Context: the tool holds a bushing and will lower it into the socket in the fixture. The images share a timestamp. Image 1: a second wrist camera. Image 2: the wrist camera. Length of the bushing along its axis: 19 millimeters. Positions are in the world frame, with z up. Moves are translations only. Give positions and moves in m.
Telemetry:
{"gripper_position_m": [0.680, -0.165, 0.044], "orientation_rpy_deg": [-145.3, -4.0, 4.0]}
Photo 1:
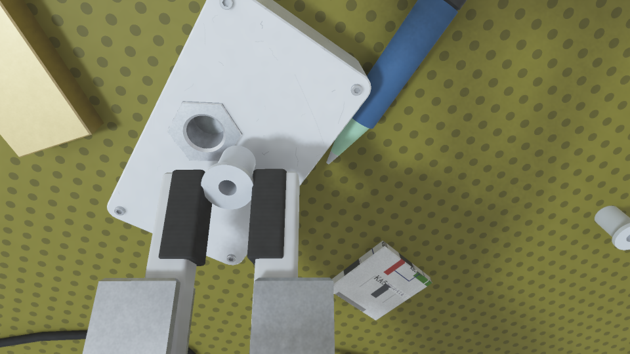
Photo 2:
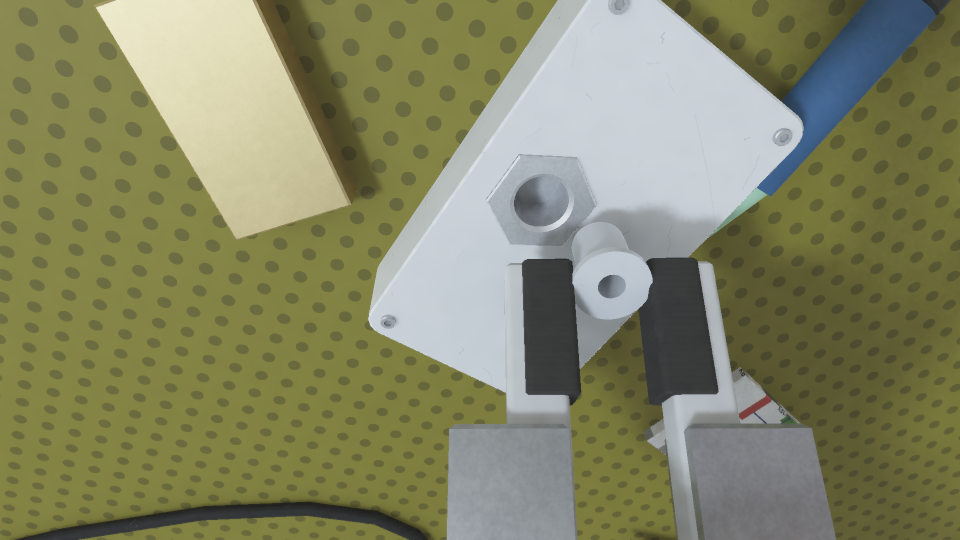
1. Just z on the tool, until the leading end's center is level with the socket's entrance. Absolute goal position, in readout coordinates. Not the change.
[0.680, -0.165, 0.036]
